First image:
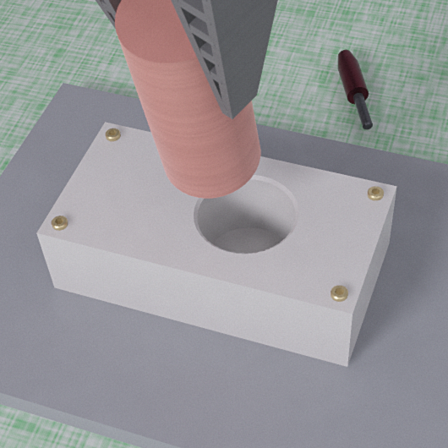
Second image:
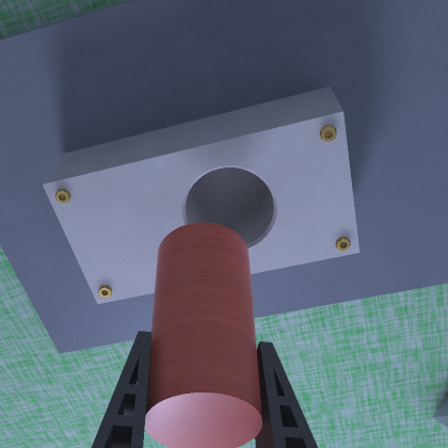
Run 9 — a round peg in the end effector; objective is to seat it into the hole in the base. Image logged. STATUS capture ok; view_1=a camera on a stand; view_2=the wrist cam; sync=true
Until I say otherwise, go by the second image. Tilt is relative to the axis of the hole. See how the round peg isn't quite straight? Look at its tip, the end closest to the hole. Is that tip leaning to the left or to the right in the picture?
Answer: Left

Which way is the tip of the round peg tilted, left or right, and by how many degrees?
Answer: Left, 2 degrees

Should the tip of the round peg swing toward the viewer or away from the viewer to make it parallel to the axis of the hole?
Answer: Away

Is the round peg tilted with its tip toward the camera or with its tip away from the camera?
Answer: It's tilted 12° with its tip toward the camera.

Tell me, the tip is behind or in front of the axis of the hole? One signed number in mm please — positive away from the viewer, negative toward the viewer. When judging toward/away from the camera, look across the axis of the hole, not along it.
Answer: 4

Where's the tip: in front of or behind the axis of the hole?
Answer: Behind
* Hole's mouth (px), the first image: (246, 212)
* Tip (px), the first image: (211, 156)
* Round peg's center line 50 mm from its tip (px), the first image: (181, 41)
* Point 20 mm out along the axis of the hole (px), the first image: (243, 167)
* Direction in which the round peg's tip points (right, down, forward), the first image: [0.13, 0.42, 0.90]
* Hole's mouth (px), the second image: (229, 210)
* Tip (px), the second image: (203, 257)
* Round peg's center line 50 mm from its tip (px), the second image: (203, 392)
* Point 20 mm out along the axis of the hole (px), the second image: (229, 239)
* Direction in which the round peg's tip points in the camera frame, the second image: [0.00, -0.74, 0.68]
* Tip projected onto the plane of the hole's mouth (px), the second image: (205, 221)
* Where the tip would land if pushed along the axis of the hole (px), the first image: (216, 211)

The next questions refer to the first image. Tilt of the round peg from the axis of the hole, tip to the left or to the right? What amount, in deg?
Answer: Right, 5 degrees

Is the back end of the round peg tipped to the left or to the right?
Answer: left
